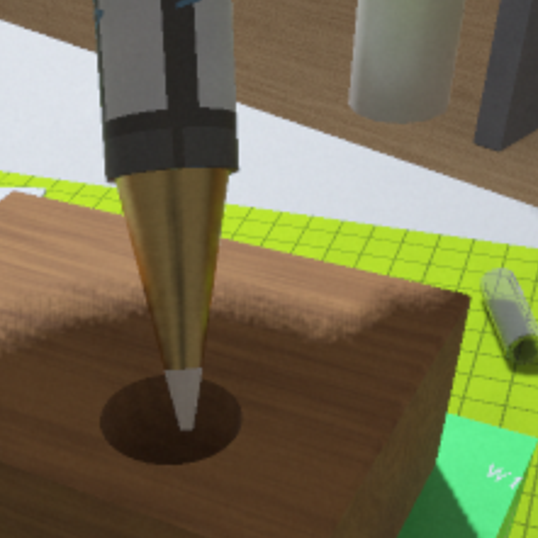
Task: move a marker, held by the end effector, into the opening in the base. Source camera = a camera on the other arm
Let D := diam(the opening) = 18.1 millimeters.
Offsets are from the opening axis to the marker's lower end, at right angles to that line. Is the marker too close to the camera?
Yes.

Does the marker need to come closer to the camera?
No.

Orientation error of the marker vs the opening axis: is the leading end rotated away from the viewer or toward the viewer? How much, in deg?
Toward, 32 degrees

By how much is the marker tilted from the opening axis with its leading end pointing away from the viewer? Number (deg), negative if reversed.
-32

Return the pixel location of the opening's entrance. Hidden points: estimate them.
(170, 417)

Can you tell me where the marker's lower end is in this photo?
(186, 428)

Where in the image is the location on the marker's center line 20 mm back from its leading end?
(177, 264)

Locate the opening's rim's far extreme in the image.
(170, 374)

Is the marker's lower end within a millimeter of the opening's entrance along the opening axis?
Yes

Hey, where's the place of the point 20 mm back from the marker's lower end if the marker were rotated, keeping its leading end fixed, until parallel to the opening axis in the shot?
(183, 289)

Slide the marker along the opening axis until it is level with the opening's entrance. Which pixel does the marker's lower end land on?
(186, 432)
